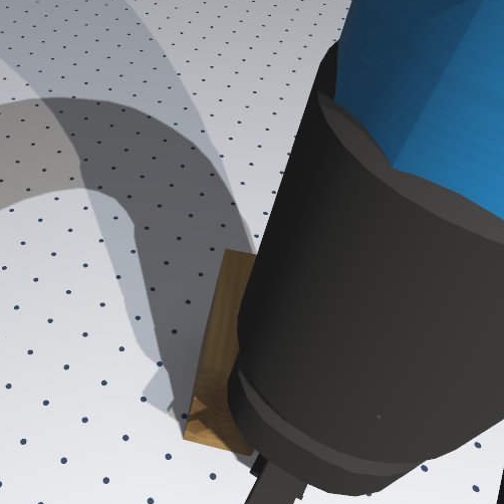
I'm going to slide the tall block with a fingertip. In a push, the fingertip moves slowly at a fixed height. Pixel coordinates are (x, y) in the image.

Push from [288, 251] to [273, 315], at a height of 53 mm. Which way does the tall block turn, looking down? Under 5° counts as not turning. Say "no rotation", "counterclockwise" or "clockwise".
clockwise

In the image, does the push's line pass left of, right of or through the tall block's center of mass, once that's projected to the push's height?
Right of it

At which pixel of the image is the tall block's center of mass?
[238, 357]

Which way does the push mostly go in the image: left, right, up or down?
down
